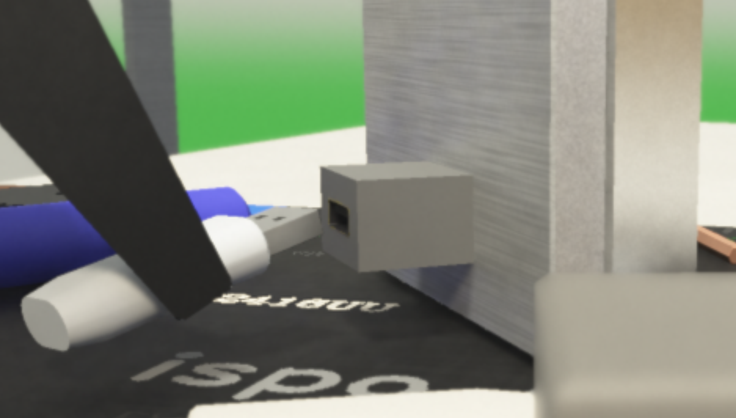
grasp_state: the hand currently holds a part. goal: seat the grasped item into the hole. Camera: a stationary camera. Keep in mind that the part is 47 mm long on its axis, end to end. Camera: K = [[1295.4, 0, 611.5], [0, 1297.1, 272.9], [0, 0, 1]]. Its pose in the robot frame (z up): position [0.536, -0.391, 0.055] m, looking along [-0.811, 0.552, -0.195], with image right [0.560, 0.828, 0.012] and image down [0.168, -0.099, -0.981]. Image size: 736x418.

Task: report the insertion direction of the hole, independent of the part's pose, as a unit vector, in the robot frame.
[0.12, 0.99, 0.00]
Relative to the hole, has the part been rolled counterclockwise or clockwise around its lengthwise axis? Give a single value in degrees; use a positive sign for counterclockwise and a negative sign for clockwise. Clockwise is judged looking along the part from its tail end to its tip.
+1.1
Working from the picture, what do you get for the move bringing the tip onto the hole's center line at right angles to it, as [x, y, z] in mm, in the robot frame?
[0.0, 0.0, 0.0]
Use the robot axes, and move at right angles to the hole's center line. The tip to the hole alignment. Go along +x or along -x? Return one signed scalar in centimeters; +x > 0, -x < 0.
0.00
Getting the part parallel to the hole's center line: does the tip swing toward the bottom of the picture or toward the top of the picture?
down
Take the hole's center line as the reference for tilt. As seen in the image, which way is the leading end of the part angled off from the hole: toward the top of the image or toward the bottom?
top
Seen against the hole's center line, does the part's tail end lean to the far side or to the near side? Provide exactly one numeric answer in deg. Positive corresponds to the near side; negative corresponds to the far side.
+20.5
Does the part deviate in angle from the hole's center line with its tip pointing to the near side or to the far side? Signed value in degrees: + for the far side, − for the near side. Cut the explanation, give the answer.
+20.5
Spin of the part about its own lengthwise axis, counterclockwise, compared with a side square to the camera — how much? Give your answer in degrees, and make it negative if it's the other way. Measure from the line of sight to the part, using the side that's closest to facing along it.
-15.6
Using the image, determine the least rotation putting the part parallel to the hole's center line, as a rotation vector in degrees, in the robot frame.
[-13, 1, -22]
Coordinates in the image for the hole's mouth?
[338, 217]
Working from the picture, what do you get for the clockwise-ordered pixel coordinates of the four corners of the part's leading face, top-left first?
[276, 205], [318, 208], [325, 234], [282, 230]
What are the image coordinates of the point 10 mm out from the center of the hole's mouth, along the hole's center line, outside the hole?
[280, 220]
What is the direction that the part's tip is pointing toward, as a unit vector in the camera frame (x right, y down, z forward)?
[0.63, -0.35, 0.69]
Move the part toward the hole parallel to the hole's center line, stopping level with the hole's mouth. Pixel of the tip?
[338, 217]
